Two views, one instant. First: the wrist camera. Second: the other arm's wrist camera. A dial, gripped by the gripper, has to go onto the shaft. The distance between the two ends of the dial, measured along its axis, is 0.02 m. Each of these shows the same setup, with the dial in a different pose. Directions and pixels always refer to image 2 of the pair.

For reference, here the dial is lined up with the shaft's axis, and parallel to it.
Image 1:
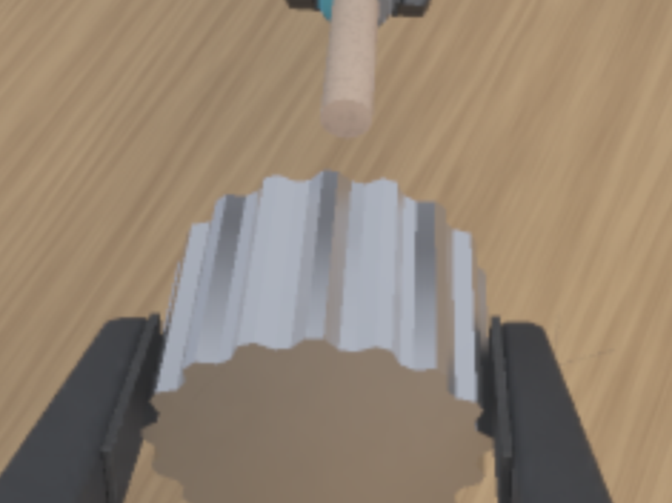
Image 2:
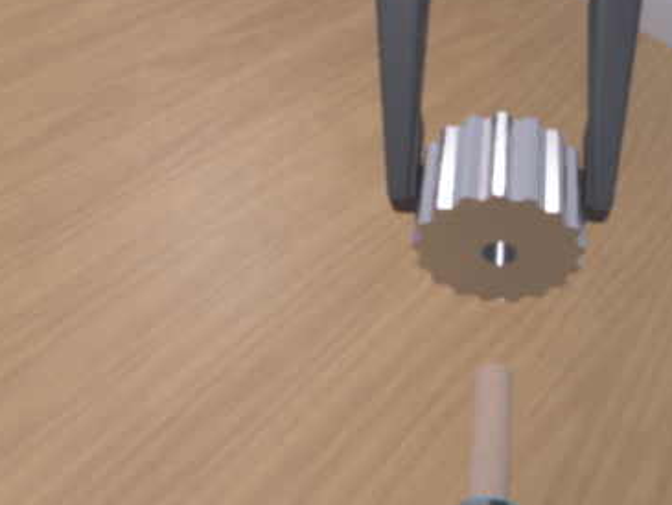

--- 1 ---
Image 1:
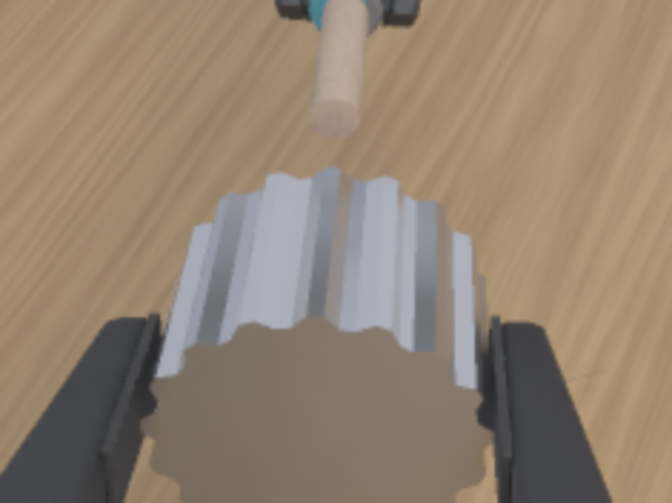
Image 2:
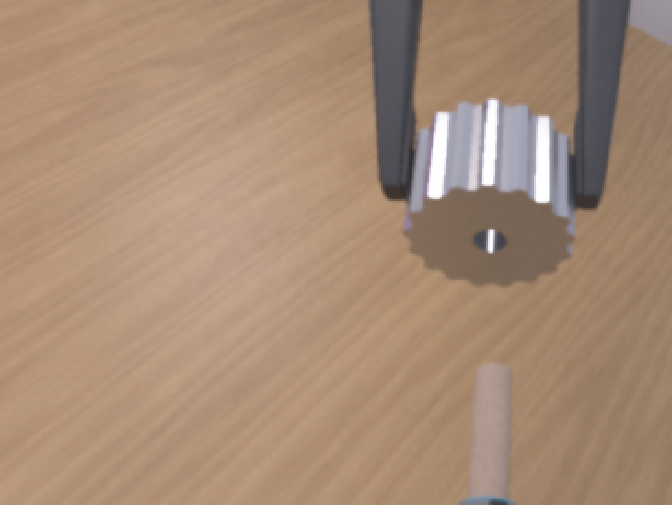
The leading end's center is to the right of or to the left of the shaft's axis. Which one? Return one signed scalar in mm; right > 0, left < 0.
-1.8

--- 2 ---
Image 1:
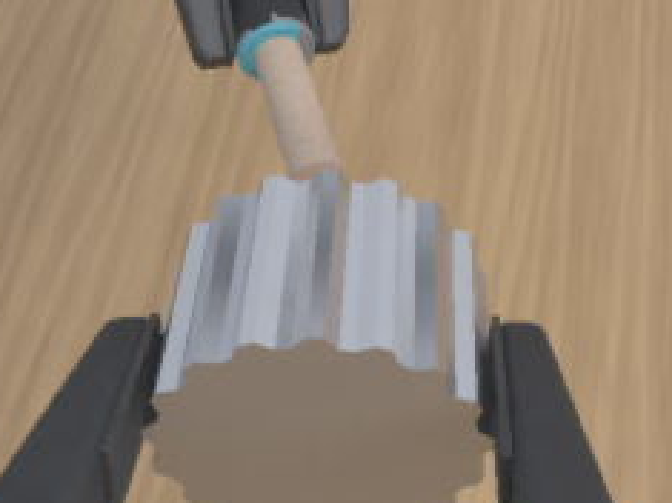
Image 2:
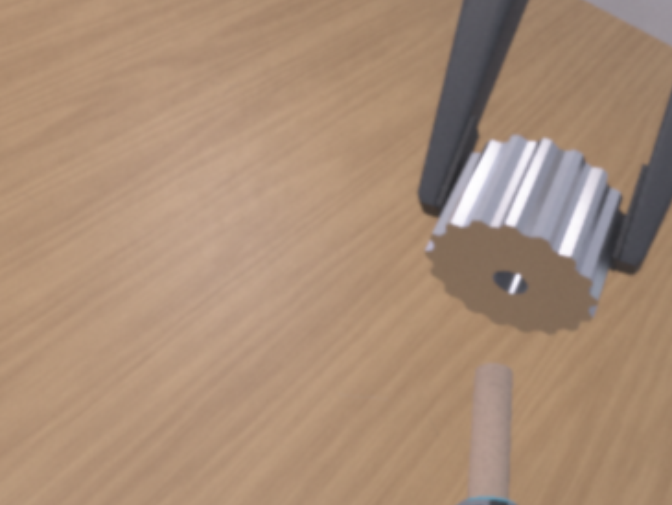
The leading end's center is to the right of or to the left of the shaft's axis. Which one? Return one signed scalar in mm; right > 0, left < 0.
2.3
